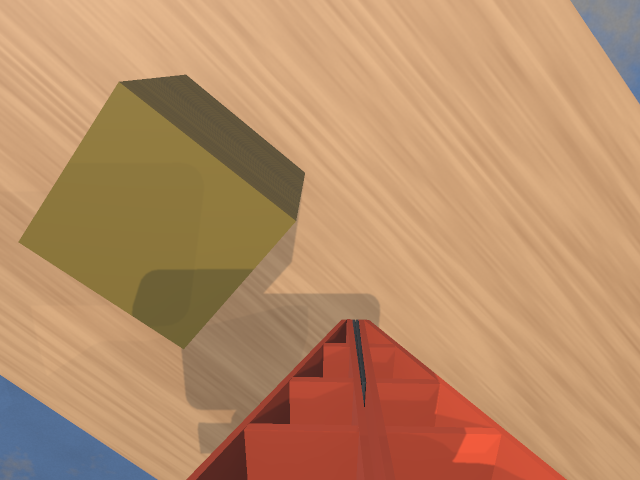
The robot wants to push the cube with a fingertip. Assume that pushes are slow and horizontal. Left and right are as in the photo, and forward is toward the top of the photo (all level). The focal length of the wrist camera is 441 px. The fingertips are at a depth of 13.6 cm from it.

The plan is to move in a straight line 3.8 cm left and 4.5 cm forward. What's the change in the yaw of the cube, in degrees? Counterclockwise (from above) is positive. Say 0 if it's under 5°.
31
